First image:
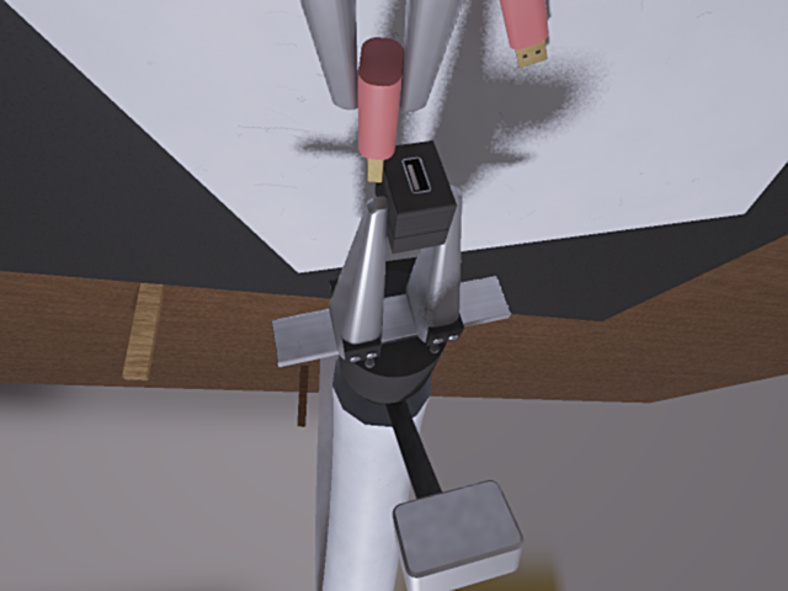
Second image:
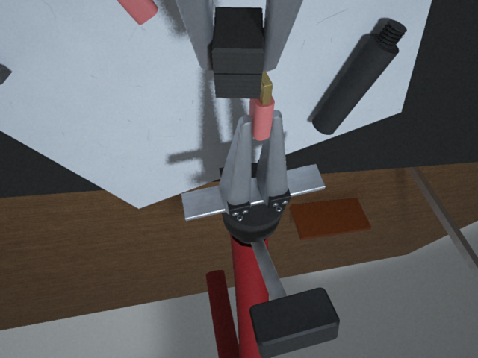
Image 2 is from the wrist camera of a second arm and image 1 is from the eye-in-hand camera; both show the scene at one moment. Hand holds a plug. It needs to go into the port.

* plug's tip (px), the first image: [376, 166]
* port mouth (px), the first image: [416, 175]
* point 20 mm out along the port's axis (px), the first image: [424, 126]
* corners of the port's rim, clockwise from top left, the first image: [403, 160], [419, 158], [430, 190], [413, 192]
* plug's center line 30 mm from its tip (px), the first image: [379, 87]
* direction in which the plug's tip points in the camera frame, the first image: [-0.07, 0.39, 0.92]
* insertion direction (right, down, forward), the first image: [-0.07, 0.43, 0.90]
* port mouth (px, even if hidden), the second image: [237, 77]
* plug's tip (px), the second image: [264, 76]
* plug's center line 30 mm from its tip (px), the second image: [260, 120]
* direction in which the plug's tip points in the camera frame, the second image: [0.00, -0.51, -0.86]
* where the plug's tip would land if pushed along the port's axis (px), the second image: [264, 72]
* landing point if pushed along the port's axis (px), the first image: [375, 171]

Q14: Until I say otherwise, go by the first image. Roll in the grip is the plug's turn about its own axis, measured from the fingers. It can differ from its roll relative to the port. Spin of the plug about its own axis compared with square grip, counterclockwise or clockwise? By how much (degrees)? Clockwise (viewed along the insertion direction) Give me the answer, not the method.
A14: clockwise, 3°

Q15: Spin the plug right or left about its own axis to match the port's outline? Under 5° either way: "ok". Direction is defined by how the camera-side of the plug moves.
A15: right

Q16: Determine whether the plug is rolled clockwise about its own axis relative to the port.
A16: yes

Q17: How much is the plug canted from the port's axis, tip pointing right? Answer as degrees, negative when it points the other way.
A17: 0

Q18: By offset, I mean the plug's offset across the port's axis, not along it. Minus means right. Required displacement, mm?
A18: -13 mm

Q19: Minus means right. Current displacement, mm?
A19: 13 mm

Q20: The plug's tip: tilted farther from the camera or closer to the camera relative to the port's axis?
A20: farther
